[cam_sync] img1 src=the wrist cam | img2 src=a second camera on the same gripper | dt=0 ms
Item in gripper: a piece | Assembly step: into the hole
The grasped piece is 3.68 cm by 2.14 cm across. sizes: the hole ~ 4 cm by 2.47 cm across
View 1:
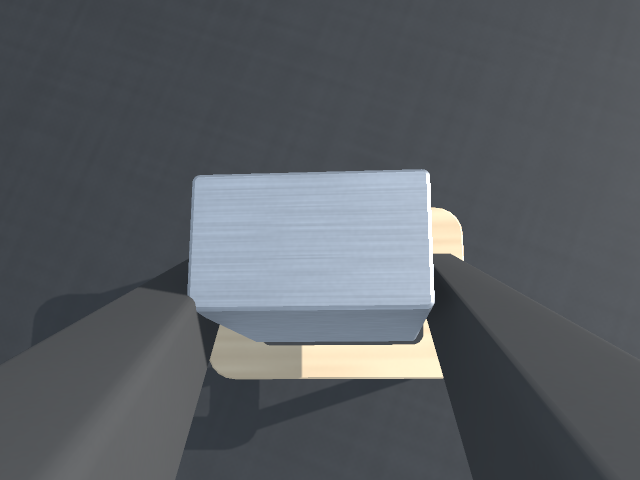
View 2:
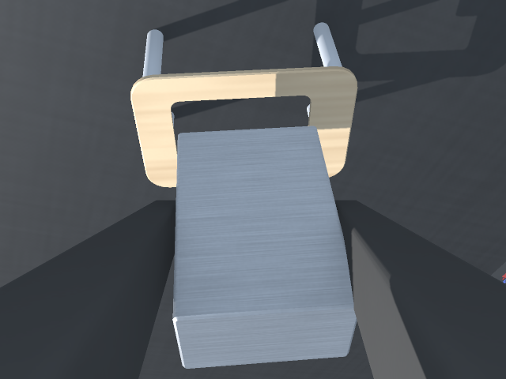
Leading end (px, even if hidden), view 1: (333, 294)
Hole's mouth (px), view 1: (340, 294)
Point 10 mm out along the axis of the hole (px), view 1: (338, 288)
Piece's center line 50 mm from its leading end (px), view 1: (312, 246)
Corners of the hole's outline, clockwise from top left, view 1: (261, 247), (420, 244), (424, 344), (259, 345)
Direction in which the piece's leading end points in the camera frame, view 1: [0.08, 0.23, 0.97]
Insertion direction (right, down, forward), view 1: [0.08, 0.23, 0.97]
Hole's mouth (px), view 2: (242, 132)
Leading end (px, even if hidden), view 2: (248, 157)
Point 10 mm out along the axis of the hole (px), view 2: (244, 154)
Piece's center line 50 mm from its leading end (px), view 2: (264, 316)
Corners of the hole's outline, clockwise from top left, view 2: (169, 102), (312, 94), (306, 158), (178, 165)
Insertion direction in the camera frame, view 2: [-0.08, -0.72, 0.69]
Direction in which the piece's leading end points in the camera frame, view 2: [-0.08, -0.72, 0.69]
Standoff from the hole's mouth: 1.34 cm
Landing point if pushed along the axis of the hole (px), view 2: (244, 126)
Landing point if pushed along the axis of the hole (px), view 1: (337, 302)

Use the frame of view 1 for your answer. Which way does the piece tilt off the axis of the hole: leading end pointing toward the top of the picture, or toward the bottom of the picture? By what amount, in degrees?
0.0°

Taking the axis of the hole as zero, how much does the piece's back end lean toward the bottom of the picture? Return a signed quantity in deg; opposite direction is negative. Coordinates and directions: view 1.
0.0

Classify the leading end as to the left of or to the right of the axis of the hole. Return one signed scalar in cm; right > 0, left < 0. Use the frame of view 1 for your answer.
-0.08

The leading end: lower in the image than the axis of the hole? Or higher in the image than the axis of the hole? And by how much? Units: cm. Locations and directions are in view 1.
Lower, 0.20 cm

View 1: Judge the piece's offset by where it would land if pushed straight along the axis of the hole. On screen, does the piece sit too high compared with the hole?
No
